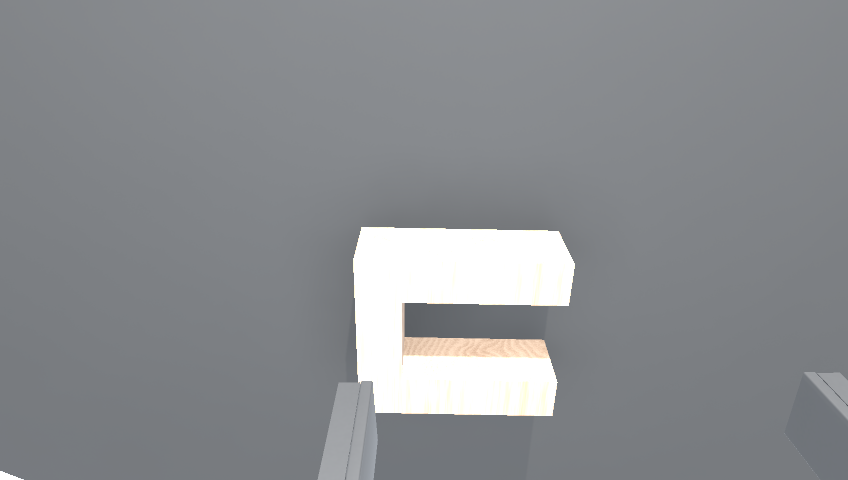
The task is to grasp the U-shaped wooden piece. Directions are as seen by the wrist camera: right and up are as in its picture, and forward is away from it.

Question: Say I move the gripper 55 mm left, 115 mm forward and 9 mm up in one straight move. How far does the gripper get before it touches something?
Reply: All the way
